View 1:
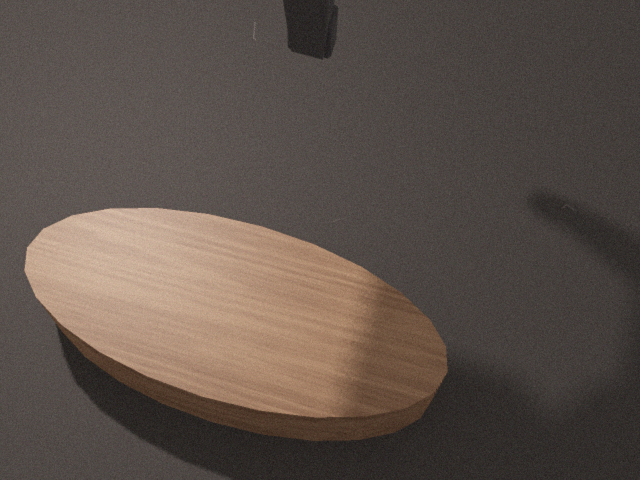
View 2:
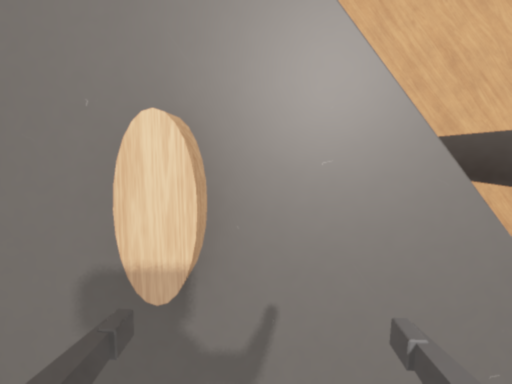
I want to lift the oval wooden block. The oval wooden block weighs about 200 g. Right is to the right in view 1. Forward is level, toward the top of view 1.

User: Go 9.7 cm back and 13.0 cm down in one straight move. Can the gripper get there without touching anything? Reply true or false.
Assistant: true
